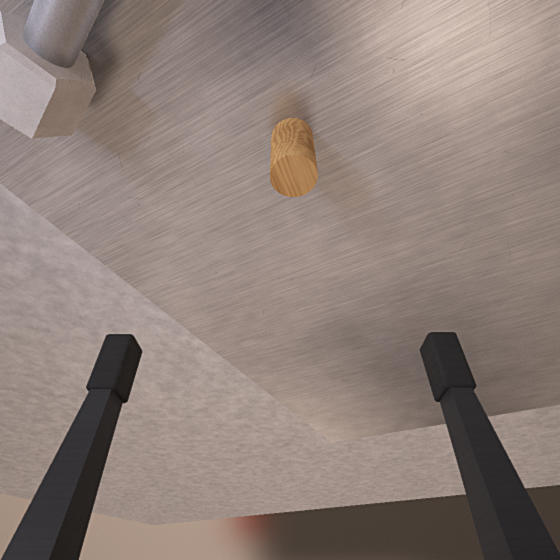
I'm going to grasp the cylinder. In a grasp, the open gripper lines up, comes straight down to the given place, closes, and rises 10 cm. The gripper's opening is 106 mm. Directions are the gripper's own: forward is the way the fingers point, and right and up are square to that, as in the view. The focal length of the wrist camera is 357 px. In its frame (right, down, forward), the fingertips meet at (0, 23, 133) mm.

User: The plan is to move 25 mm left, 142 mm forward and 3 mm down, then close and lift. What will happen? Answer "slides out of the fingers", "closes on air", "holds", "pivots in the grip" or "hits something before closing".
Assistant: holds
